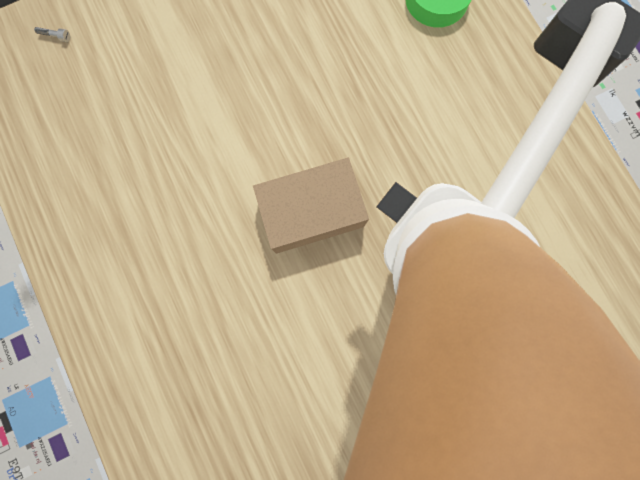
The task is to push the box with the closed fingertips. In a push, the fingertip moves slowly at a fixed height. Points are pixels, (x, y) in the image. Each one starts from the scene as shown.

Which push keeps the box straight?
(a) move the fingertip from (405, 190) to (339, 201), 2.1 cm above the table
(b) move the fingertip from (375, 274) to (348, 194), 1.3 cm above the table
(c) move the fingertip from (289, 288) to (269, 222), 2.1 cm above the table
(a)
